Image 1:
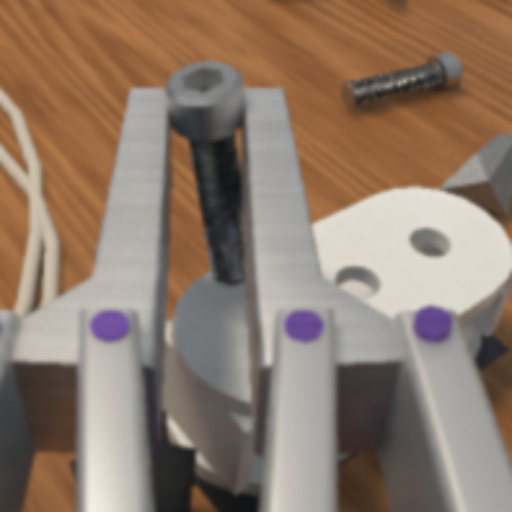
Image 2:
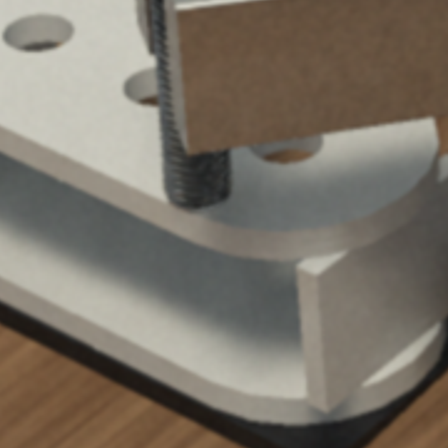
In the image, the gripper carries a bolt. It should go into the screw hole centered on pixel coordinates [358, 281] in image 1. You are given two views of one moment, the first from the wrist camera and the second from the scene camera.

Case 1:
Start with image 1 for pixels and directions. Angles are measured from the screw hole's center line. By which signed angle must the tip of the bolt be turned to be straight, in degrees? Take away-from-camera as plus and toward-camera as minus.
-2°
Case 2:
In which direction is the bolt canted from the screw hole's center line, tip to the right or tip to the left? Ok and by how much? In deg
11 degrees right
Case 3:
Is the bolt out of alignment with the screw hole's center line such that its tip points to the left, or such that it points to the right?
right
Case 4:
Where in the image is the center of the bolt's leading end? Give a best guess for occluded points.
[232, 272]
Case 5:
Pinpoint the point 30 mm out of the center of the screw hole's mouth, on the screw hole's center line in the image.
[388, 155]
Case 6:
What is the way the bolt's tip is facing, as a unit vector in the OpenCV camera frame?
[0.13, 0.84, 0.53]
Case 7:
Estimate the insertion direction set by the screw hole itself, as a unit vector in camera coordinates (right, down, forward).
[-0.07, 0.85, 0.53]
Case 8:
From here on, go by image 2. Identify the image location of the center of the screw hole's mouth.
[159, 86]
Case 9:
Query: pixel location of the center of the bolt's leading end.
[198, 189]
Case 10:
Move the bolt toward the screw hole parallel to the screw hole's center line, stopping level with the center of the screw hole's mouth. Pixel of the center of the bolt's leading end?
[198, 195]
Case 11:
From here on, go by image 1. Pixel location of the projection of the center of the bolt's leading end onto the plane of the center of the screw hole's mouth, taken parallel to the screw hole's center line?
[232, 275]
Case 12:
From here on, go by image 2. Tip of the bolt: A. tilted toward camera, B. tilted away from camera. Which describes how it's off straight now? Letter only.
B
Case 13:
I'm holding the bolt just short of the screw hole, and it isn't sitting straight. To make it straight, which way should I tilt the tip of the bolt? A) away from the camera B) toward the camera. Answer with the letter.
B
